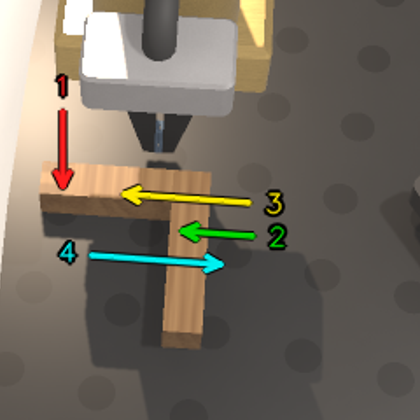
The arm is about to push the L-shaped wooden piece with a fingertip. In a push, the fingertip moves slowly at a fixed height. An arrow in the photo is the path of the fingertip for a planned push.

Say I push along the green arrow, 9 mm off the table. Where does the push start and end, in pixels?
From (252, 236) to (183, 231)

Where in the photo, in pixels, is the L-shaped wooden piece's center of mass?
(152, 229)

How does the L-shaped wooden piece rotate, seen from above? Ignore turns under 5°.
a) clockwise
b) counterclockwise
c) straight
c
